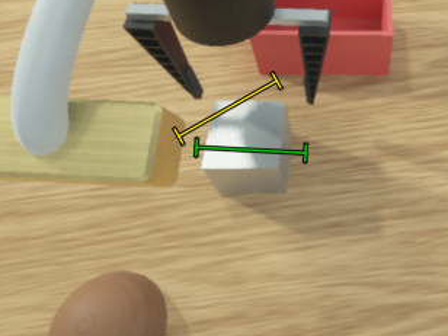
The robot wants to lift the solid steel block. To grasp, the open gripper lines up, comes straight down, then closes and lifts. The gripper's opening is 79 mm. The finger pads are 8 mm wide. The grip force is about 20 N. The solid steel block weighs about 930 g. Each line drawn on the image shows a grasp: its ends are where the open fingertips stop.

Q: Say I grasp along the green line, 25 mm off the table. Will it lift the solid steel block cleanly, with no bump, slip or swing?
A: Yes
